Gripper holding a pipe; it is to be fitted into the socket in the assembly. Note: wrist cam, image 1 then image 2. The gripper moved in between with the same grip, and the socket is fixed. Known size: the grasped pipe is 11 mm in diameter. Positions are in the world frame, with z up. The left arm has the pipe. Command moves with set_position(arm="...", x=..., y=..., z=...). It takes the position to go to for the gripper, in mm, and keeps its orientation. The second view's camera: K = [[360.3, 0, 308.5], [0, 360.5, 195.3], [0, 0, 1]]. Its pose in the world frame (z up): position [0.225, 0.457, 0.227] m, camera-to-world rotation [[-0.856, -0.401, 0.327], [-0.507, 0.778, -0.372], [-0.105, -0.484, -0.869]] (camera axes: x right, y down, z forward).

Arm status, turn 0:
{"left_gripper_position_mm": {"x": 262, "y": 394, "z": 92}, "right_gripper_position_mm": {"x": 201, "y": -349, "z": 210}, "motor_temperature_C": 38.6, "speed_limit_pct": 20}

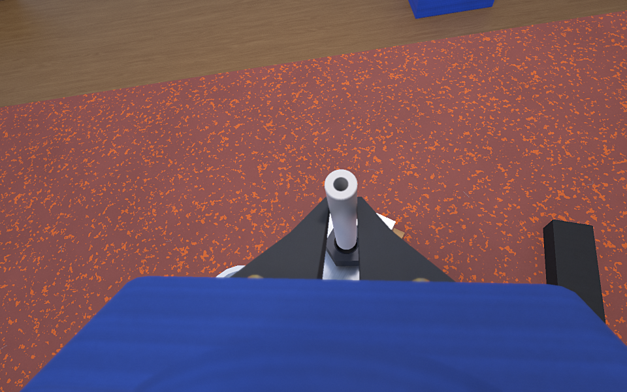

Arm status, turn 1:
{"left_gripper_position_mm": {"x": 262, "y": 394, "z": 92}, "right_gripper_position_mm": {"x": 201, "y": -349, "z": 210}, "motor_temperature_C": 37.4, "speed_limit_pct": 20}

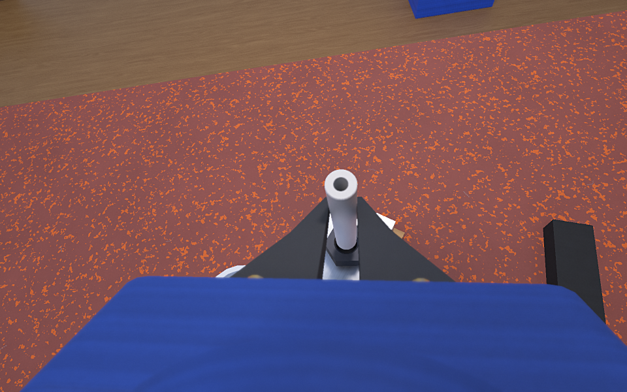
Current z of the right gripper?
210
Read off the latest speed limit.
20%
